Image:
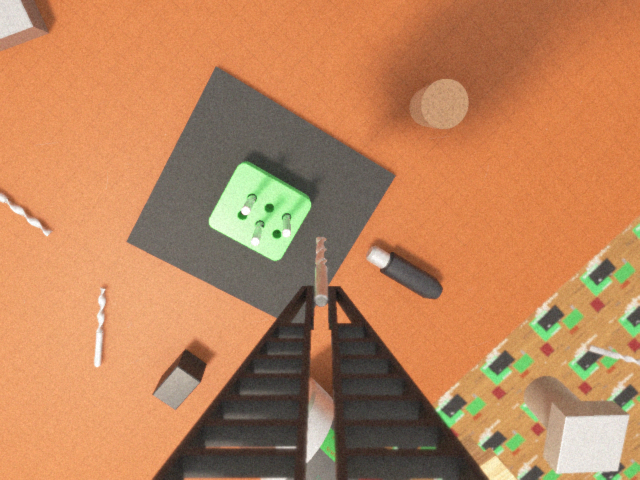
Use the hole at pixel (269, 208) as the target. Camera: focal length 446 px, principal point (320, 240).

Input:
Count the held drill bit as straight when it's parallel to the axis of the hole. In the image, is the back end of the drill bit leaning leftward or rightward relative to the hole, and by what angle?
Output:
Leftward, 4°

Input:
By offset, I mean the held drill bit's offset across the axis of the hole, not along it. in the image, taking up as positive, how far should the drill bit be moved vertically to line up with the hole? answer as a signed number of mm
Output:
+1 mm

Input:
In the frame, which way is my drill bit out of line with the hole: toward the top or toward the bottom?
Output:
bottom

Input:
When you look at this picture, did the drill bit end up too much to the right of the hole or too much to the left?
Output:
right

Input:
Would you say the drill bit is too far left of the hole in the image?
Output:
No

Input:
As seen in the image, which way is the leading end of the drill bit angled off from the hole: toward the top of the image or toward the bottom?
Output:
top
